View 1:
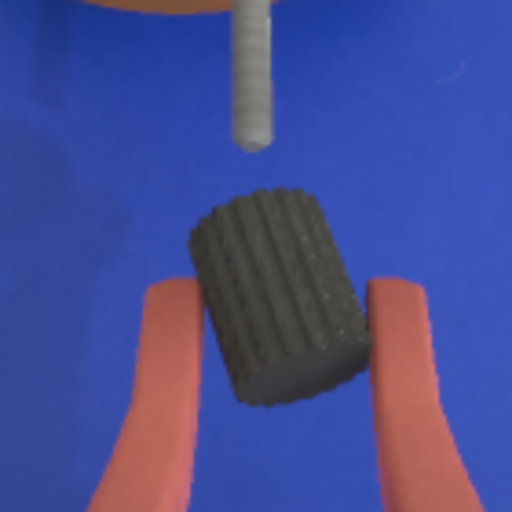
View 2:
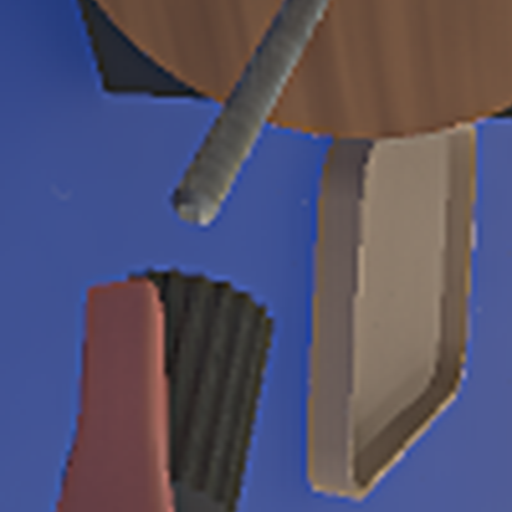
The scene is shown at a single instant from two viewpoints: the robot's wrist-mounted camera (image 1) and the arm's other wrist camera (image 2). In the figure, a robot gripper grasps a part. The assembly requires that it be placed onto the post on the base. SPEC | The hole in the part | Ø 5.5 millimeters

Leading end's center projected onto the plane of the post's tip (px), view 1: (251, 123)
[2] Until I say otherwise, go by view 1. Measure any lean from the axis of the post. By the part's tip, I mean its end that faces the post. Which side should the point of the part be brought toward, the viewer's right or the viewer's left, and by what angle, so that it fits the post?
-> The viewer's right, 15.9°
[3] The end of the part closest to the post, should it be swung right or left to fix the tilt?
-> It should be swung right.
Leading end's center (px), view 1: (253, 226)
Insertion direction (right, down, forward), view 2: [0.38, -0.59, 0.71]
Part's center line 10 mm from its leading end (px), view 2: (171, 405)
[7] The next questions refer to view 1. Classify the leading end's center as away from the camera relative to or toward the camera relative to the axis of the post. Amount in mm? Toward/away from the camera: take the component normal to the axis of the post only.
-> 6.0 mm toward
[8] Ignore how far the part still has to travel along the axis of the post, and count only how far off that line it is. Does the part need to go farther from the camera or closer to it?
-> Farther from the camera, by 6.0 mm.
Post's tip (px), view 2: (189, 213)
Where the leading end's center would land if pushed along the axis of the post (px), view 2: (240, 219)
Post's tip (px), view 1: (252, 147)
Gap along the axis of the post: 13.6 mm
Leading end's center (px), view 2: (194, 310)
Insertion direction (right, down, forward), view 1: [-0.03, -0.83, 0.55]
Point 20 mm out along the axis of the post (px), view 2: (114, 349)
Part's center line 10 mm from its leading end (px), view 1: (280, 301)
